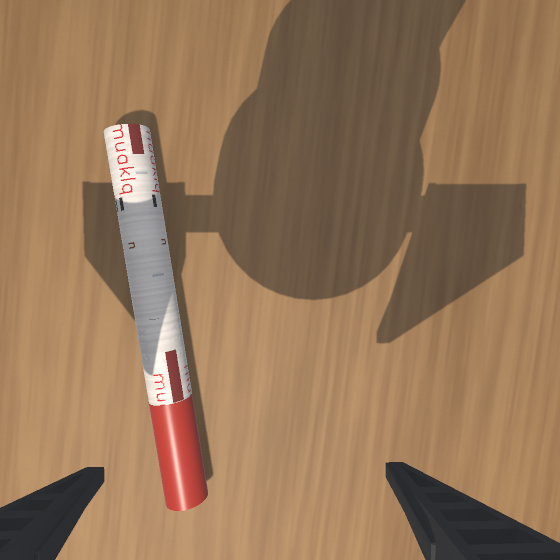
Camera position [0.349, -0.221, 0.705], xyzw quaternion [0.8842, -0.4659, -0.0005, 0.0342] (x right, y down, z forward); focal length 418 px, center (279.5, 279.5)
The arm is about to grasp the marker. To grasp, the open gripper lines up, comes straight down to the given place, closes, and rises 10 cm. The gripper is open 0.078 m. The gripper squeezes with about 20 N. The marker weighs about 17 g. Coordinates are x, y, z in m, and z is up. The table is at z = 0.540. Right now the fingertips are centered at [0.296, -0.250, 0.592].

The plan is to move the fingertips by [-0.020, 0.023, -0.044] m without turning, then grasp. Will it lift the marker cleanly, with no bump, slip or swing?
Yes

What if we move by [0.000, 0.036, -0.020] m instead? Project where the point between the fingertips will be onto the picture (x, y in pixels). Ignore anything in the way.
[155, 379]

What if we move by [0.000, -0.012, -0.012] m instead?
[280, 472]
